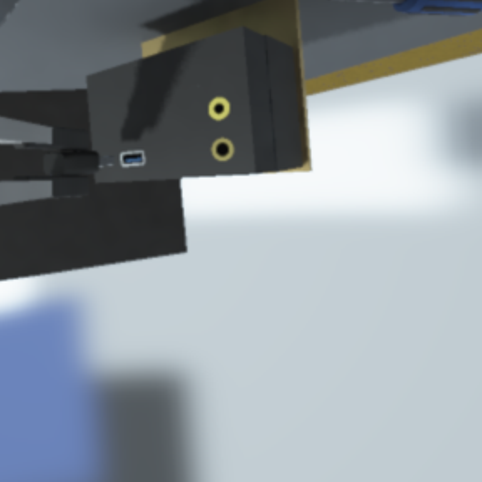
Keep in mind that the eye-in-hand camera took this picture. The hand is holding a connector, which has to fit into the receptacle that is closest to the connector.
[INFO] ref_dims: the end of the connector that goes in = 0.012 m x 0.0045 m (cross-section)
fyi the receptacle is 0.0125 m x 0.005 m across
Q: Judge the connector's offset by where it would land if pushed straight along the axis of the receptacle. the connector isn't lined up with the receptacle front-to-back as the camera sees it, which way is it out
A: back, away from the camera

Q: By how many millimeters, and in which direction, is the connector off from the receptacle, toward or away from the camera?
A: 7.2 mm away from the camera
